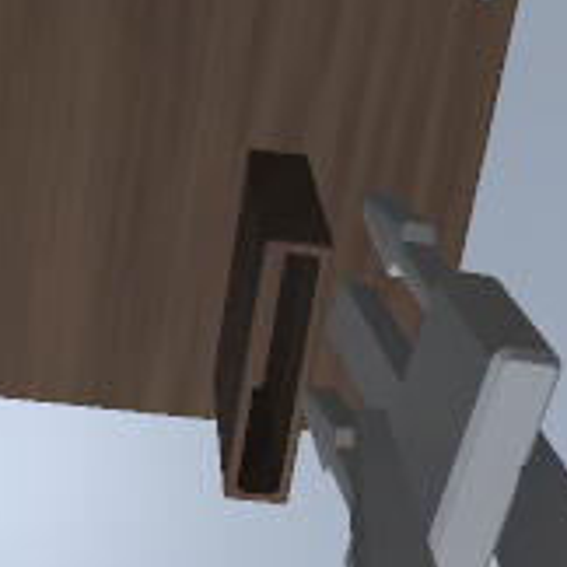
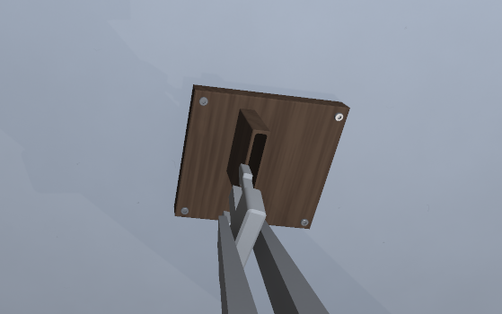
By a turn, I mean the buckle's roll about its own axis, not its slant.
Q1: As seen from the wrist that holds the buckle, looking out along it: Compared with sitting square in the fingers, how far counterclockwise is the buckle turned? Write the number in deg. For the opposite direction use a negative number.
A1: -14.7
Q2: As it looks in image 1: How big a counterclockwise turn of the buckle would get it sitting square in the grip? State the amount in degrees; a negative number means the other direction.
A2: 14.7
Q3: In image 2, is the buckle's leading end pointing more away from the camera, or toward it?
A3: Away
